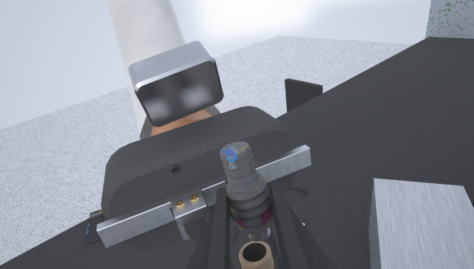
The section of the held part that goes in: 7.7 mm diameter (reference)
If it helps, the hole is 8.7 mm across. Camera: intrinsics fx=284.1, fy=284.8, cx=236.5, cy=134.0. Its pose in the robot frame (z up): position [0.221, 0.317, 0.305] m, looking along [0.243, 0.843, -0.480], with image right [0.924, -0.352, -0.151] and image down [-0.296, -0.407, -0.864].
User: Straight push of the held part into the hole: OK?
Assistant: Not yet. Tilt the held part's tail end 2.4° right, pivoting on its tip. Move the held part 3 mm left. Then push it straight in.
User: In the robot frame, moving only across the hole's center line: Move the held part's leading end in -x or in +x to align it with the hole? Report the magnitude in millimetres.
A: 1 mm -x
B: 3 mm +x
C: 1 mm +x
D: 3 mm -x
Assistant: D
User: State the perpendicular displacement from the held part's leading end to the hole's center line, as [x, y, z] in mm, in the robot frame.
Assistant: [-3.3, 1.1, -0.2]
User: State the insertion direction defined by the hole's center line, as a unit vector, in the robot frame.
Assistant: [0.03, -0.12, -0.99]
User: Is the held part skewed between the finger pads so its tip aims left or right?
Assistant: Right
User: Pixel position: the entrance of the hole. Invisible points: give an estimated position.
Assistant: (254, 252)
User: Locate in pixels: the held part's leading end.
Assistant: (259, 233)
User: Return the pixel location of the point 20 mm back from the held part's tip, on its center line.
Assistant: (245, 186)
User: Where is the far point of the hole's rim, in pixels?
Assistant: (252, 243)
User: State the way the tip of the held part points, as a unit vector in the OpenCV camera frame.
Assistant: [0.26, 0.89, 0.37]
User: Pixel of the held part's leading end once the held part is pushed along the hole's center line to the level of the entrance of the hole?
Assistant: (264, 250)
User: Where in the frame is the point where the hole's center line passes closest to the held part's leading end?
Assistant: (250, 235)
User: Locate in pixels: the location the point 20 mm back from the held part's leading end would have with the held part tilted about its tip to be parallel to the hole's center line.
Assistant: (248, 185)
